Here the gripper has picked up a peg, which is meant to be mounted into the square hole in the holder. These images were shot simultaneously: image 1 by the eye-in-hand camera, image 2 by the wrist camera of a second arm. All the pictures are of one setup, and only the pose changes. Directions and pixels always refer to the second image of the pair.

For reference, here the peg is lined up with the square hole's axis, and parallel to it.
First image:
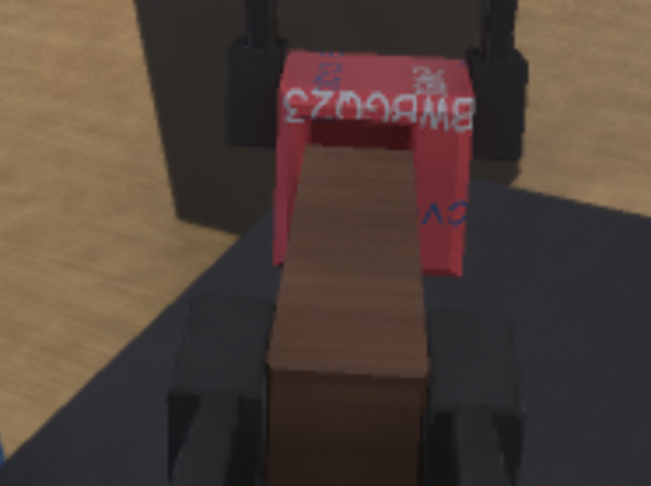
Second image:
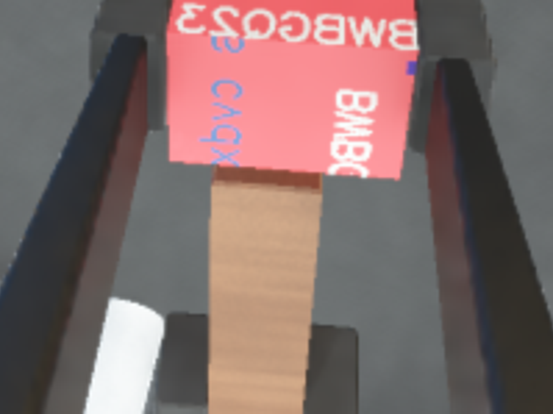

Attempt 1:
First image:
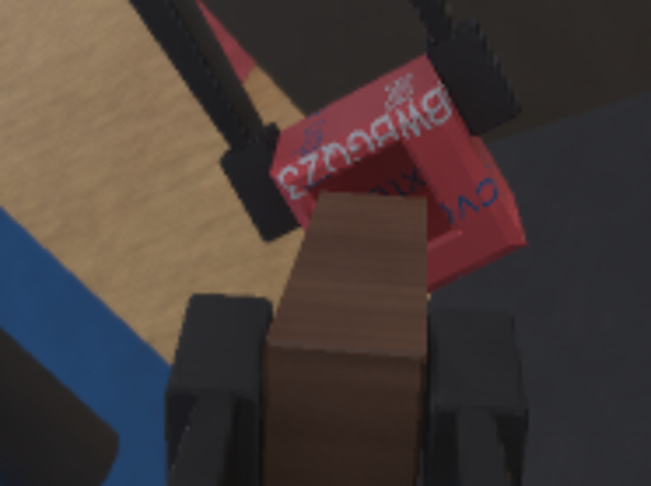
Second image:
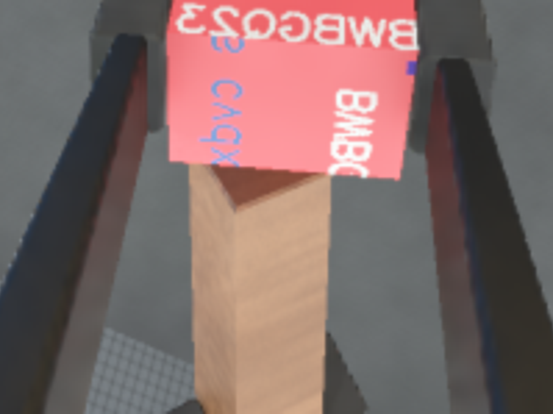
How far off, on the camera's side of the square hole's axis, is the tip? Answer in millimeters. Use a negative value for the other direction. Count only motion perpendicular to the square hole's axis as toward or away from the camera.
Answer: 0
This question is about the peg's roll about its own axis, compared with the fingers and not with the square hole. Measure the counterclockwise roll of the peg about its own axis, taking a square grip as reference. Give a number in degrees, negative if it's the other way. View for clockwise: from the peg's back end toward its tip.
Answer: 0
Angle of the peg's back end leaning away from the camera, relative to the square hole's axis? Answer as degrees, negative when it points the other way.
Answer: -8
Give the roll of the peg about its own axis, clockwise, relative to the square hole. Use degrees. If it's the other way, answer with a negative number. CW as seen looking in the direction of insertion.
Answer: 32
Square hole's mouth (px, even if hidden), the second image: [272, 99]
